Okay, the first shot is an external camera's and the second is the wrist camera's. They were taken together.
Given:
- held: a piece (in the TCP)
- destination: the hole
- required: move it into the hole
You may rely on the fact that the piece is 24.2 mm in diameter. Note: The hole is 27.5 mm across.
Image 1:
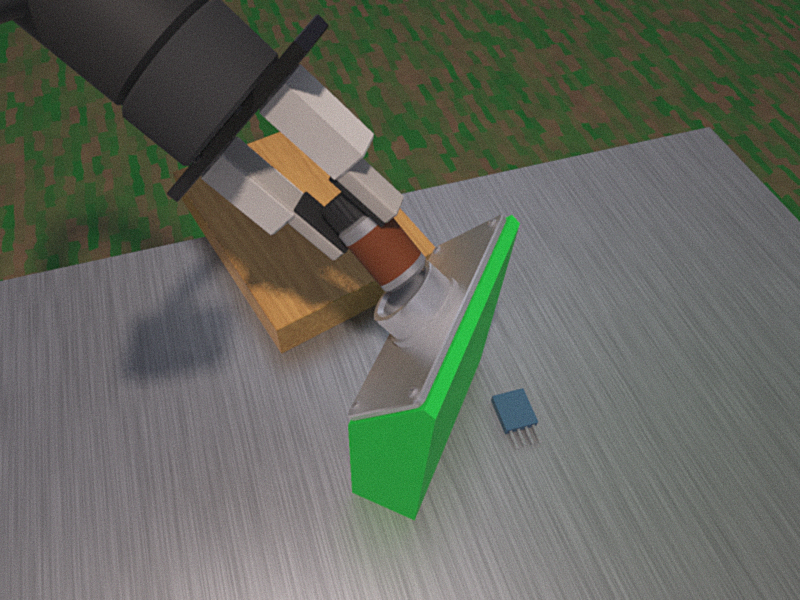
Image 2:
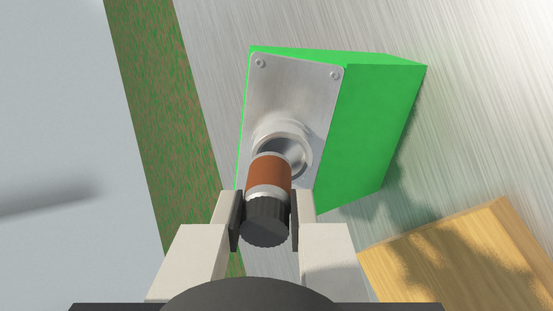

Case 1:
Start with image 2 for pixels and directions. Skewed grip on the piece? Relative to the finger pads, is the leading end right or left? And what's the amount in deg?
Right, 2 degrees

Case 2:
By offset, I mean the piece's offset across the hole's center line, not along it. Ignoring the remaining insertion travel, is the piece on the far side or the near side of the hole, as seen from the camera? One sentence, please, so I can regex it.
It is on the far side.

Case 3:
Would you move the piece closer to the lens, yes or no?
Yes

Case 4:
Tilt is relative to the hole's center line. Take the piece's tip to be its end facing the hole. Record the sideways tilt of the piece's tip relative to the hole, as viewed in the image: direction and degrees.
Right, 2°

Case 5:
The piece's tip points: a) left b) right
b

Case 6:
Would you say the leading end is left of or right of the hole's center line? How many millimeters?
Left, 6.5 mm

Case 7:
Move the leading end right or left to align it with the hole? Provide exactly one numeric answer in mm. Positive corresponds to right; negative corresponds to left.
6.5

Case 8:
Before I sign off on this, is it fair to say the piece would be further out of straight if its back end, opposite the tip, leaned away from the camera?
Yes

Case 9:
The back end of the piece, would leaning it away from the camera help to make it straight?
No
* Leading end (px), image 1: (407, 277)
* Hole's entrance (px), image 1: (401, 290)
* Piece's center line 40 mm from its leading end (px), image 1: (351, 208)
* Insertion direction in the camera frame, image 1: [0.70, 0.63, 0.34]
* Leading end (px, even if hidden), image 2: (270, 166)
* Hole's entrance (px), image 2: (282, 160)
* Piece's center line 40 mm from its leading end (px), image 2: (265, 219)
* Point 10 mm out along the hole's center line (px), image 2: (282, 168)
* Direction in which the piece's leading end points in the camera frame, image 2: [0.05, -0.61, 0.79]
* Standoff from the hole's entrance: 3.1 mm
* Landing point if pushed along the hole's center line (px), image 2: (270, 163)
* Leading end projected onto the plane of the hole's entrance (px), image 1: (412, 281)

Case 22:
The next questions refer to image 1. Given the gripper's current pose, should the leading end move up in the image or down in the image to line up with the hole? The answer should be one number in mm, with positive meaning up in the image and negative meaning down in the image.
-6.3

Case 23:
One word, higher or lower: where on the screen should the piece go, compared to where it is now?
lower

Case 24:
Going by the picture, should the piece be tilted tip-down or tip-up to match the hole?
tip-up

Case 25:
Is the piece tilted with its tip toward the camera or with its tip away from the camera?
It's tilted 6° with its tip toward the camera.

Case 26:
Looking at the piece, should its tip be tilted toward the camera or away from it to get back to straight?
away
